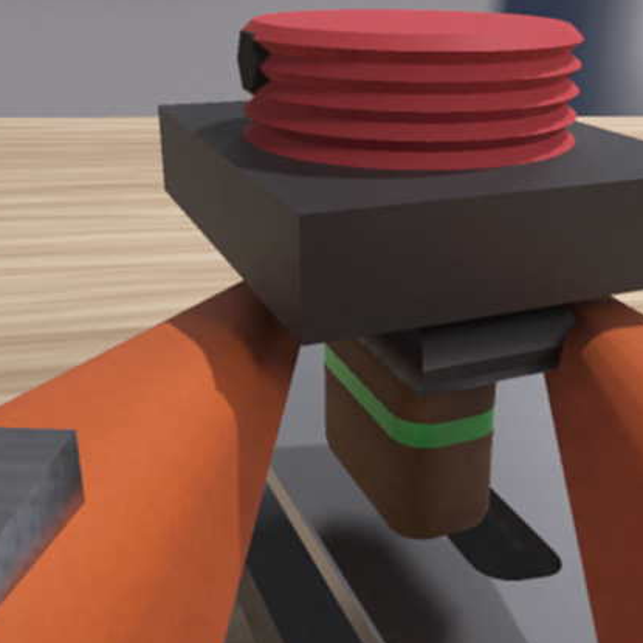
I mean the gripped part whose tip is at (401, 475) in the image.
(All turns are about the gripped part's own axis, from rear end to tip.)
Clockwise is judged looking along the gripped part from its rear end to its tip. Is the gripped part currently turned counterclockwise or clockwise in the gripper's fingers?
counterclockwise

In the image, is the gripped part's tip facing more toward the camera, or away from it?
away
